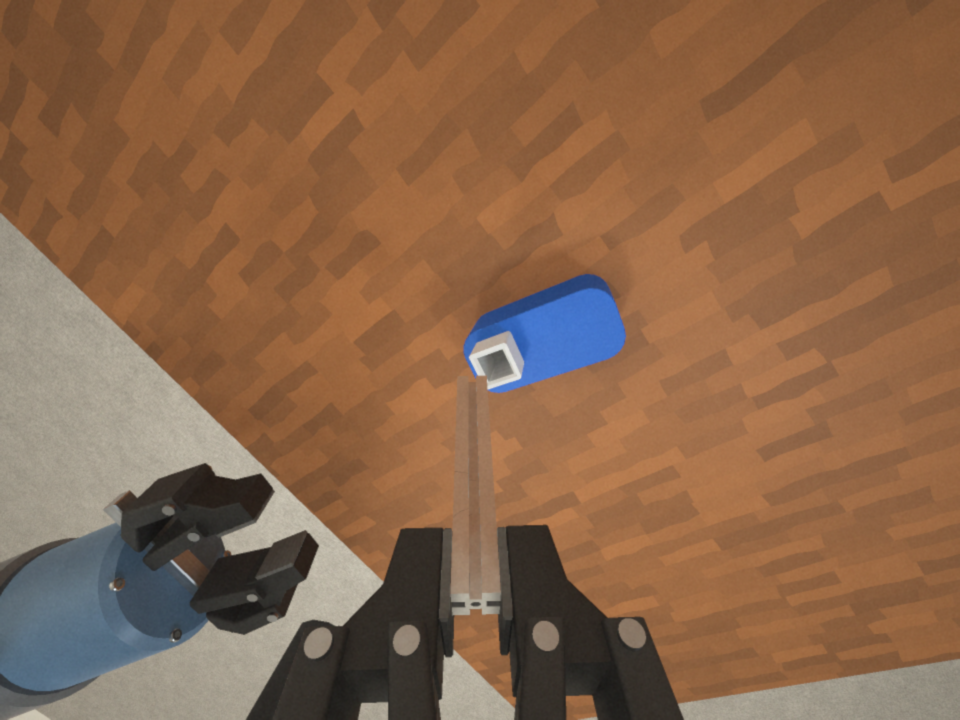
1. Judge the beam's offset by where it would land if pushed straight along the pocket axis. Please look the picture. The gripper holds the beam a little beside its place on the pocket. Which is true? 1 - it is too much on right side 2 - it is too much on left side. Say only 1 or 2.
2

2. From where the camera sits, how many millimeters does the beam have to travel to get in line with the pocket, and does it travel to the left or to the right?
5.2 mm, to the right

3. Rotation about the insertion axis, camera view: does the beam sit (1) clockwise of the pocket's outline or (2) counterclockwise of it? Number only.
1

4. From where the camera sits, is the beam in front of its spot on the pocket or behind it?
in front

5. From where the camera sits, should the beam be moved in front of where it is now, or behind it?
behind

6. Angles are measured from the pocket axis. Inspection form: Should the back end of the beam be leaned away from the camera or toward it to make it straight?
The back end should be leaned 7° toward the camera.

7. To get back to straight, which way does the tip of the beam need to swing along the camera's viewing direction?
Away from the camera

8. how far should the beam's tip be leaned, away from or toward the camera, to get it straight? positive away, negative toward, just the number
+7°

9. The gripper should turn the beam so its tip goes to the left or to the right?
So the tip goes to the right.

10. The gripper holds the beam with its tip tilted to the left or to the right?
The tip is tilted to the left.
